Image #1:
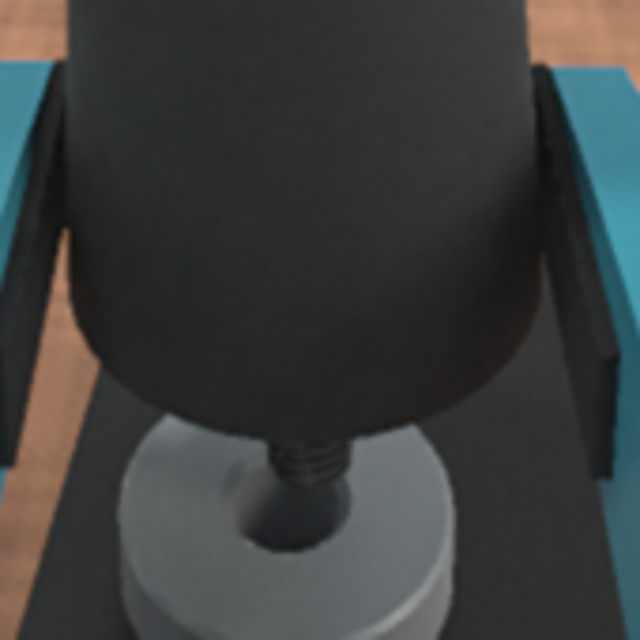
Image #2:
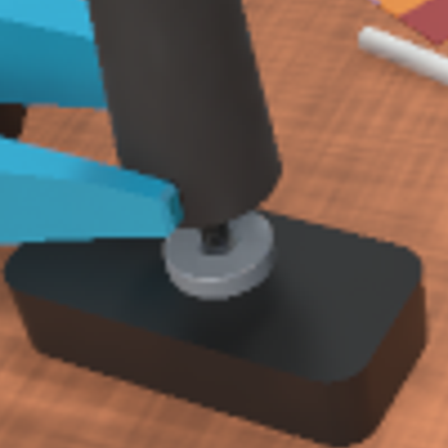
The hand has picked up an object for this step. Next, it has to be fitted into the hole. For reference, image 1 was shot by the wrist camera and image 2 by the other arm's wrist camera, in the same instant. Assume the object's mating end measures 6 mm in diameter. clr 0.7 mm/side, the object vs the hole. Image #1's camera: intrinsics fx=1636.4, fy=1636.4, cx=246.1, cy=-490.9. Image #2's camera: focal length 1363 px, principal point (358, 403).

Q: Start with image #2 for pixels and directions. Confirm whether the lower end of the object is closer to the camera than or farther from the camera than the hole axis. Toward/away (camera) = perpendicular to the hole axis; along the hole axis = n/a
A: closer
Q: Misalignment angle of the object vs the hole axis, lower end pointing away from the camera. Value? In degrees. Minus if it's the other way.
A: -1
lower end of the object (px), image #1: (310, 456)
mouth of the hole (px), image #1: (285, 497)
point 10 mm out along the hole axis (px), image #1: (285, 373)
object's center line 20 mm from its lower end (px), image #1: (301, 202)
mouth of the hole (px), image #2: (217, 241)
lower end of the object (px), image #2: (216, 238)
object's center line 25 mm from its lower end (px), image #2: (194, 138)
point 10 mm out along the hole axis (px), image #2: (208, 204)
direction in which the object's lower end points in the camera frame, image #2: [0.09, 0.67, 0.74]
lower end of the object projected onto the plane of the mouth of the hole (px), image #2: (218, 247)
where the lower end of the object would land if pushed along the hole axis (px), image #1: (310, 485)
